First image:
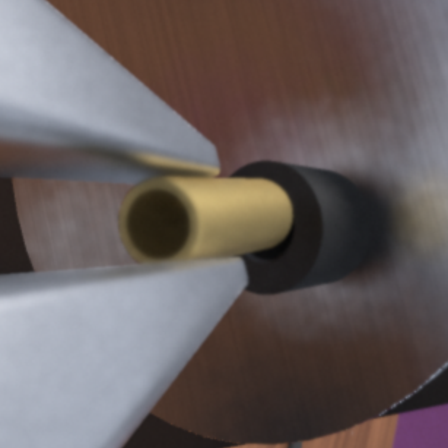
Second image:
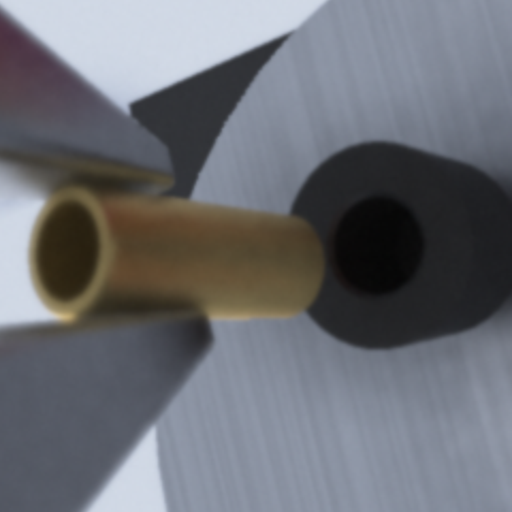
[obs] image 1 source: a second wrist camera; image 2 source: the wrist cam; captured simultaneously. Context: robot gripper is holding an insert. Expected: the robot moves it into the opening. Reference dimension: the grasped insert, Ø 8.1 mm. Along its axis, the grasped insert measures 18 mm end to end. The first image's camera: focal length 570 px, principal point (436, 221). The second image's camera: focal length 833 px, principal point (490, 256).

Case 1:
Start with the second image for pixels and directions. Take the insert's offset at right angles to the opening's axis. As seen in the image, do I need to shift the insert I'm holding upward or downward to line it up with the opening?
upward

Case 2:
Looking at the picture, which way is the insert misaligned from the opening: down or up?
Down

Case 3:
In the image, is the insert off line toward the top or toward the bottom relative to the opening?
Toward the bottom

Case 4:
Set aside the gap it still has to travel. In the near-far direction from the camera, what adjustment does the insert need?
Move it nearer the camera.

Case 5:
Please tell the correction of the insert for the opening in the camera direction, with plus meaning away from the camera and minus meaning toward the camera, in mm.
-4.4 mm

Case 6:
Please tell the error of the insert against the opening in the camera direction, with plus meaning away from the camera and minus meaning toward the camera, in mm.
+4.4 mm

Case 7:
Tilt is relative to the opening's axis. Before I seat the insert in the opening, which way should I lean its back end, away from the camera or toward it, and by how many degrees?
Toward the camera, by 10 degrees.

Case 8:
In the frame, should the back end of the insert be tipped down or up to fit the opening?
down

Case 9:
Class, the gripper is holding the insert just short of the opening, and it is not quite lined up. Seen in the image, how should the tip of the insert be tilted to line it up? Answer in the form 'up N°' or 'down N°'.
up 3°

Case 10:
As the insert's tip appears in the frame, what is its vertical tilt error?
Tip tilted down
